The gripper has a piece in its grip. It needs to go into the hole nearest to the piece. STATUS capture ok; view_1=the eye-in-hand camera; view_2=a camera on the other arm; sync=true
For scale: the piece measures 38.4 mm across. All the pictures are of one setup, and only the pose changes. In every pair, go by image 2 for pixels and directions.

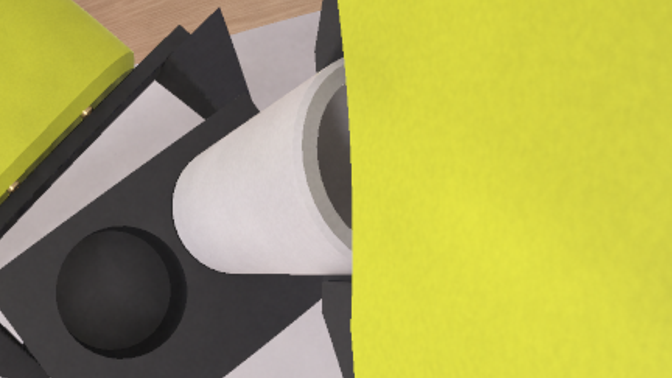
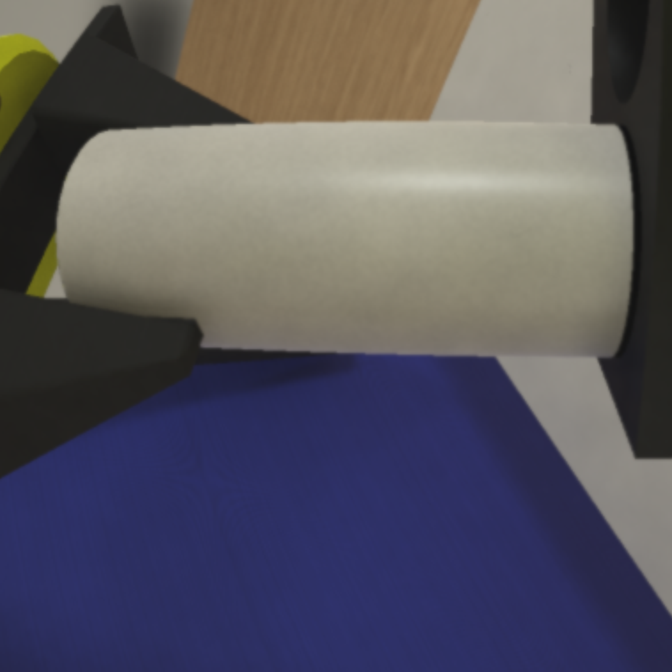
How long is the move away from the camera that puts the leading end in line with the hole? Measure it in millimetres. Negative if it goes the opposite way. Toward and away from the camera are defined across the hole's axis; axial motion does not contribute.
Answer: 0

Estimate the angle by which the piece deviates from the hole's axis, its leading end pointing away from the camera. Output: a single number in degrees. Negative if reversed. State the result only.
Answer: 0

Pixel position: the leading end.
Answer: (610, 241)

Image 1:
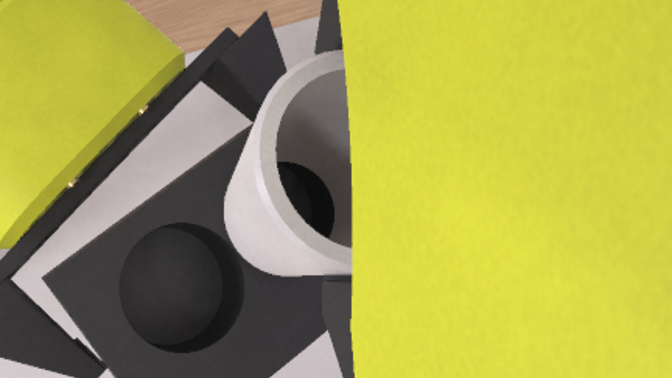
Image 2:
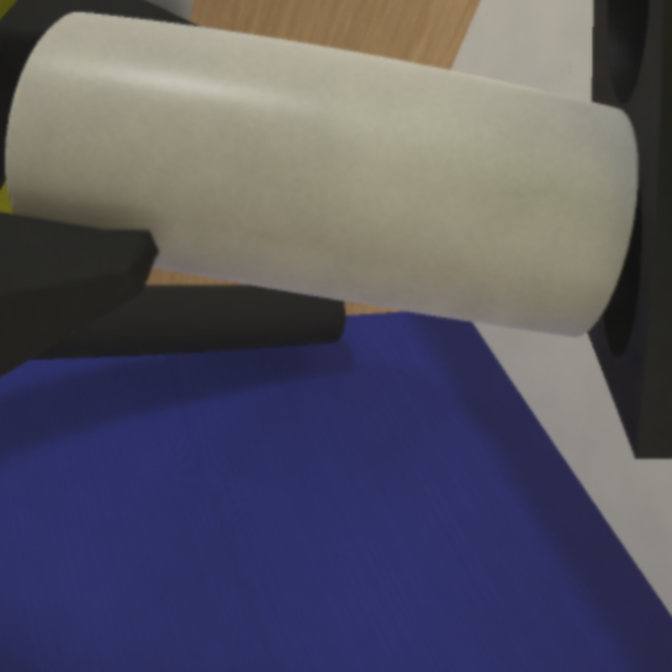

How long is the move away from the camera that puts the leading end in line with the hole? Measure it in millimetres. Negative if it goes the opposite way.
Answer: 1

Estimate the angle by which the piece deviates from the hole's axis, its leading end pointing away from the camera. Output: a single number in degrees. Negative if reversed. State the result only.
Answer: 11

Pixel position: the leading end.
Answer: (589, 221)

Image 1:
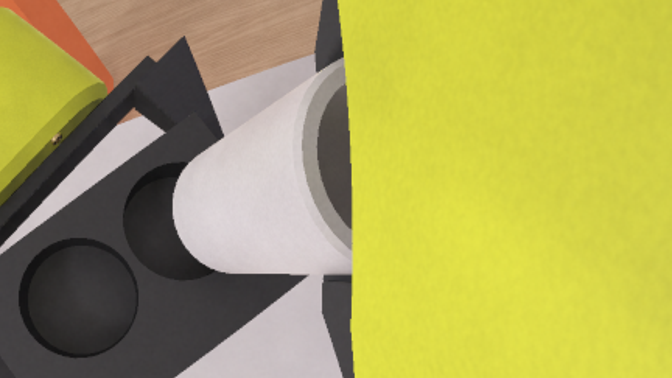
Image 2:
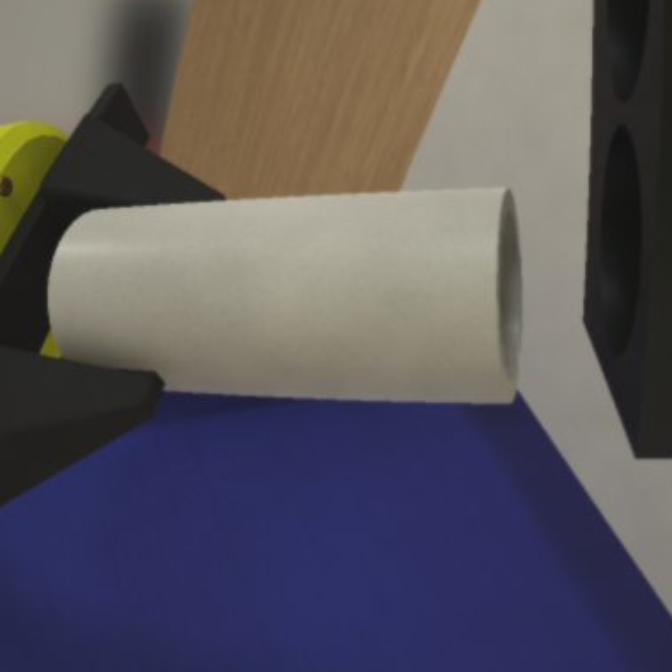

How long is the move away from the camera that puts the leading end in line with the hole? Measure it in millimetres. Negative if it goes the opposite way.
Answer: -10

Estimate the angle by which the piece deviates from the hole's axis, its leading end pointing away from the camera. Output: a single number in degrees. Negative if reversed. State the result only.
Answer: -8

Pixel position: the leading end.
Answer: (511, 295)

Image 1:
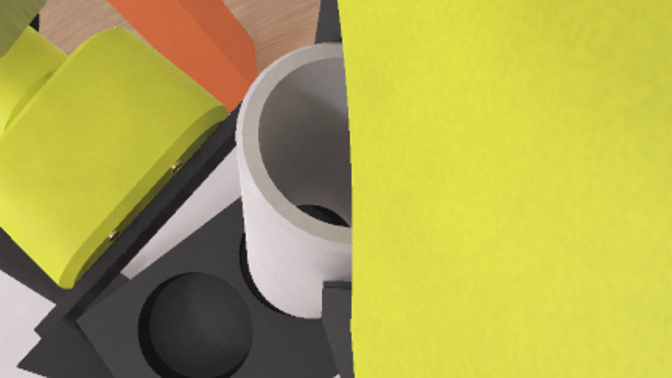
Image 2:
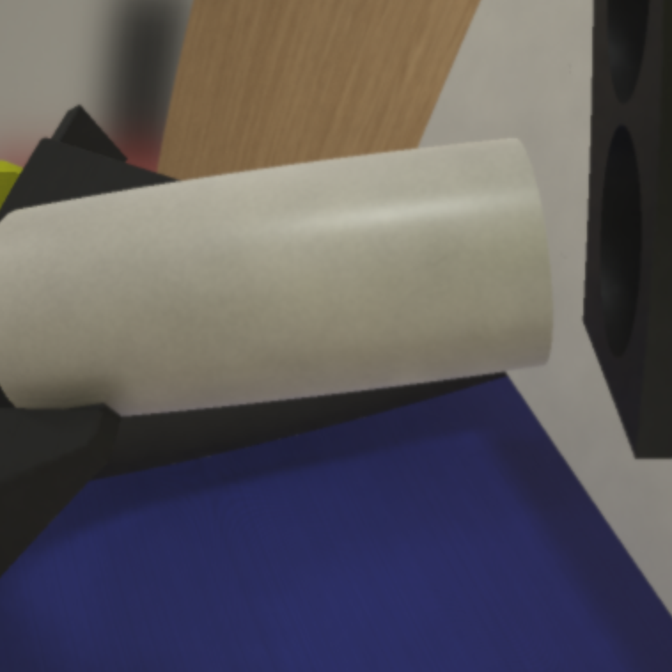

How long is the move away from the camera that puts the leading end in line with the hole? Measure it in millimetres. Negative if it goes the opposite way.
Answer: -2

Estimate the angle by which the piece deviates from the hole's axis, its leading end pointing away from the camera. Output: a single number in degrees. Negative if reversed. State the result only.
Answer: 7

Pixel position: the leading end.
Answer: (526, 252)
